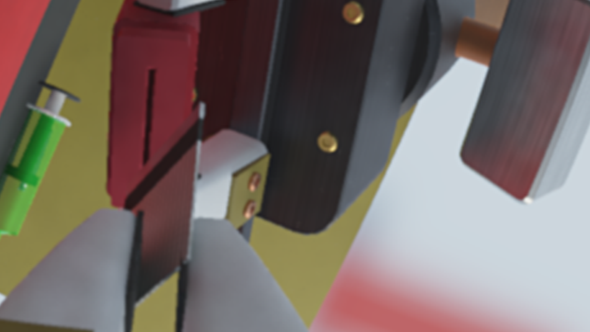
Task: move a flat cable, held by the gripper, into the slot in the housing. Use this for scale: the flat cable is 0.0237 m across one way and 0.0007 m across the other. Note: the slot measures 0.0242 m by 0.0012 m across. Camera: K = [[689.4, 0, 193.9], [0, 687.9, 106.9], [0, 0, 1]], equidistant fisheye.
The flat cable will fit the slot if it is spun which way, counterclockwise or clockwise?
counterclockwise
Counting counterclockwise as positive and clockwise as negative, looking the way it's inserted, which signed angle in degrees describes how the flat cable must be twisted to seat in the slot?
30.3°
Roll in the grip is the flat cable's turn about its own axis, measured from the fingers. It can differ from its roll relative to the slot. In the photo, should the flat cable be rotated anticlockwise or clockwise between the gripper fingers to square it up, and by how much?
It should be rotated 30.1° anticlockwise between the fingers.
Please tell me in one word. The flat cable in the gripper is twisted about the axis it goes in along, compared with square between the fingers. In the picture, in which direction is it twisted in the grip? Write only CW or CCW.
CW
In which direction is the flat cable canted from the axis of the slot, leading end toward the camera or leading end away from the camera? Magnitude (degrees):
toward, 12.2 deg
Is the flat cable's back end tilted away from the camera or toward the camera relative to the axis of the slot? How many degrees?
away, 12.2 deg
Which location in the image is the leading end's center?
(164, 146)
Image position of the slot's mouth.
(147, 129)
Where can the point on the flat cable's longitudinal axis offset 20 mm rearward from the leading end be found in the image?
(152, 227)
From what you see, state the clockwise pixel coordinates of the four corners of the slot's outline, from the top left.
(148, 68), (154, 69), (146, 185), (140, 184)
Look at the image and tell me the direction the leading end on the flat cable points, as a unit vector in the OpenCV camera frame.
[0.06, -0.60, 0.80]
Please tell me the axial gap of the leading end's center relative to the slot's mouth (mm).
5.9 mm
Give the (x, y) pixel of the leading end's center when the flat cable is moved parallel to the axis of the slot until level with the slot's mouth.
(165, 131)
